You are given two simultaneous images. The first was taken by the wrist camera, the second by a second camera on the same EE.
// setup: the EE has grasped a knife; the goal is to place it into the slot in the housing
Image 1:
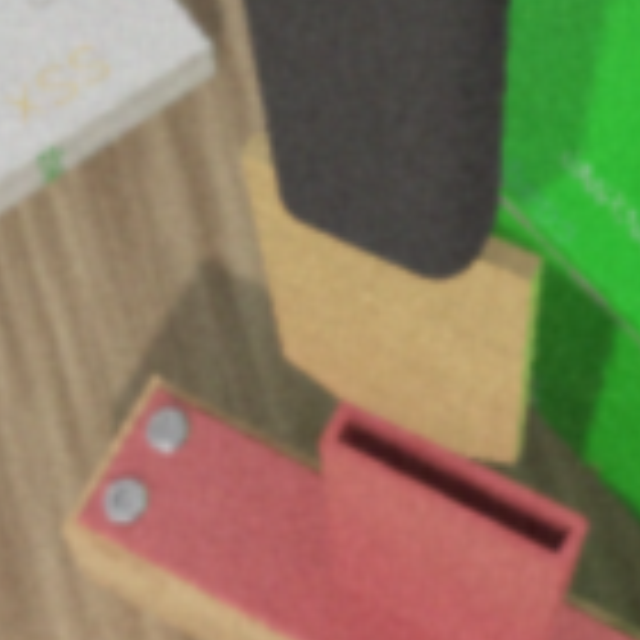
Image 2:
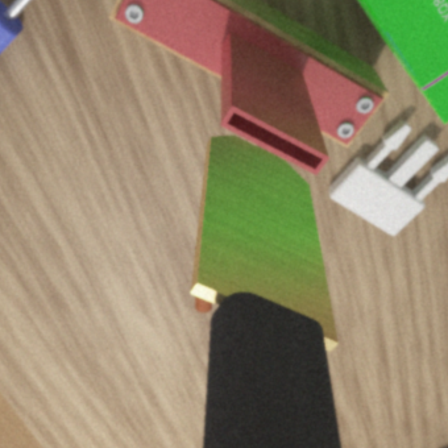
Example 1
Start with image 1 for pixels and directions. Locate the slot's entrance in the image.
(452, 482)
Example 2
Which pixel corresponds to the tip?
(403, 422)
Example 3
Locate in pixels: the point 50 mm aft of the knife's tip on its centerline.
(392, 249)
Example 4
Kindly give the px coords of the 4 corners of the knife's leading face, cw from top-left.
(347, 389), (465, 445), (461, 455), (342, 399)
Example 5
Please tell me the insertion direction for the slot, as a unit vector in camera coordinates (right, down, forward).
[0.01, 0.49, 0.87]
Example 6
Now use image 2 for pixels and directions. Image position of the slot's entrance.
(275, 141)
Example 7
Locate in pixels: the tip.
(258, 149)
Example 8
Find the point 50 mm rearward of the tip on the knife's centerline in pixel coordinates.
(264, 280)
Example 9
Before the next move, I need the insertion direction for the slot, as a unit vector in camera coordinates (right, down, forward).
[0.02, -0.56, 0.83]
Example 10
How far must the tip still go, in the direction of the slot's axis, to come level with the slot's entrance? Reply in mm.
11.2 mm
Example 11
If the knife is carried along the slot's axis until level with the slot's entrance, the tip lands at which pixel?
(256, 129)
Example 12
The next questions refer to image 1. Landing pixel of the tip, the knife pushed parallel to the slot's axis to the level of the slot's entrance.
(403, 452)
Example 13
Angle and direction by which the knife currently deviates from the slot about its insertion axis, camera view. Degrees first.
2° counterclockwise
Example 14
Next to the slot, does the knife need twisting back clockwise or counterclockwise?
clockwise
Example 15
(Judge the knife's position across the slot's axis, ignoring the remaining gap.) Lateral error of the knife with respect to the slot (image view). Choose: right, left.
Left
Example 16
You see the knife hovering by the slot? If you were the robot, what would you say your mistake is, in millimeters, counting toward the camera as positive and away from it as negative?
-3.2 mm
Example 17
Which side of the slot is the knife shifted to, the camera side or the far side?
The far side, 3.2 mm.
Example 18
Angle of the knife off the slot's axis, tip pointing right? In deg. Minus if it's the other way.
1
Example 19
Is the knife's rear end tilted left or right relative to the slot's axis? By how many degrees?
left, 1°
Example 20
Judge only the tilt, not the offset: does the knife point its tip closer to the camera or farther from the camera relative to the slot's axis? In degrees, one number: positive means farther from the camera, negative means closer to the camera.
0
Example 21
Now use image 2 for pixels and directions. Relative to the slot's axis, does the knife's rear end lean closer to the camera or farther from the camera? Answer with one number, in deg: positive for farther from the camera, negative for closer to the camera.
0
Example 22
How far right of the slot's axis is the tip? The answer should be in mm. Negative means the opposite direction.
-4.8
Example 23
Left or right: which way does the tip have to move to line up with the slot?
right
